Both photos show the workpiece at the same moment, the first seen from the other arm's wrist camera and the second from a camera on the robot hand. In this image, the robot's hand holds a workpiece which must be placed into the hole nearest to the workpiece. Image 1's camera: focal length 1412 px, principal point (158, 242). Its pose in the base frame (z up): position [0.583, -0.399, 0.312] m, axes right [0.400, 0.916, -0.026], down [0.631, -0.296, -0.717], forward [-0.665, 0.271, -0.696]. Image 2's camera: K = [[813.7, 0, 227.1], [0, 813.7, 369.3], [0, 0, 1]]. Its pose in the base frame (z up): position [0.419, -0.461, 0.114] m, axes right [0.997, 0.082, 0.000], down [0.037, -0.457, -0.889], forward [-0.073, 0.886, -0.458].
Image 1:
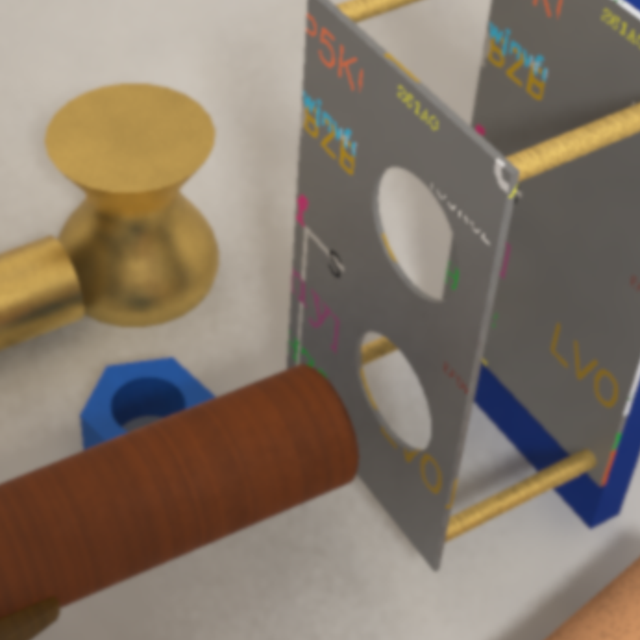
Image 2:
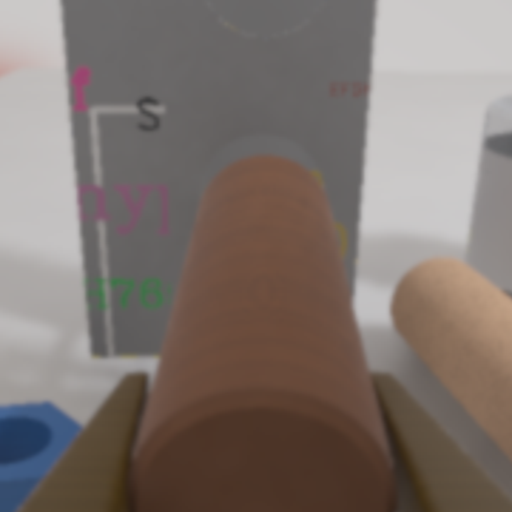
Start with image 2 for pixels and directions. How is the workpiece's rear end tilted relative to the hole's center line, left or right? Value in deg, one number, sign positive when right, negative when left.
-3

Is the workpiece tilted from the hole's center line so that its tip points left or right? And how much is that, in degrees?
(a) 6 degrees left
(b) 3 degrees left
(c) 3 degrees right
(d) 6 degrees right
c
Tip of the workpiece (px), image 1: (328, 421)
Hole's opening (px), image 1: (392, 391)
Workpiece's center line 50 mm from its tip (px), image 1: (126, 505)
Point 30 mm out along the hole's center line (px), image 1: (280, 443)
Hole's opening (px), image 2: (261, 198)
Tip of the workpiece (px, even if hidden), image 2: (264, 220)
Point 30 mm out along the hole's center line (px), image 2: (267, 238)
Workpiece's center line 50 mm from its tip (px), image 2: (263, 313)
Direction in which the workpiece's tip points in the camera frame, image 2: [0.04, -0.46, 0.89]
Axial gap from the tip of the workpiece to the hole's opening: 17.2 mm
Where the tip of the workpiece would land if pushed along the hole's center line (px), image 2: (261, 198)
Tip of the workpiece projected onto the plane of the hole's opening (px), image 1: (391, 392)

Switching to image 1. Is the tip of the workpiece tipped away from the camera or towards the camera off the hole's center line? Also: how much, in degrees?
Towards, 2 degrees

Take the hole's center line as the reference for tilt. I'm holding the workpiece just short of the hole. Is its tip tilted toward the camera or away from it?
Toward the camera.
